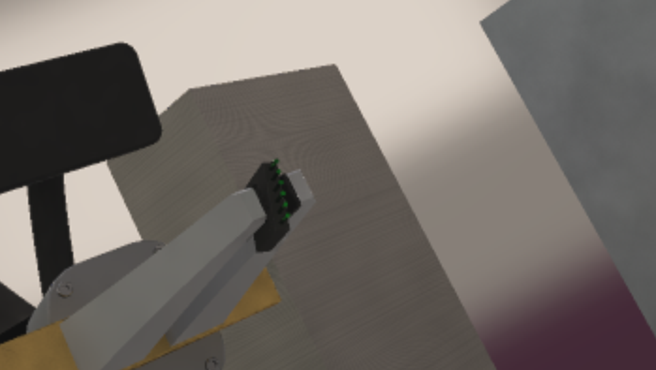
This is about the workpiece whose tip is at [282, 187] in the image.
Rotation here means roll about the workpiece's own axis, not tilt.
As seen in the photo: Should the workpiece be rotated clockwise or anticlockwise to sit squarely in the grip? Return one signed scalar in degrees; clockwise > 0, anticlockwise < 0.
-15
